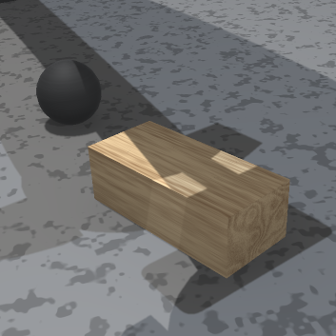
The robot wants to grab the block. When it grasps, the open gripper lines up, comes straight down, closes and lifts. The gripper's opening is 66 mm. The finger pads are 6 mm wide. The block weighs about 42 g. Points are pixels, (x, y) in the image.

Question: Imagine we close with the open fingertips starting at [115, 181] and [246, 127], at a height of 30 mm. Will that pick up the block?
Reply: No.
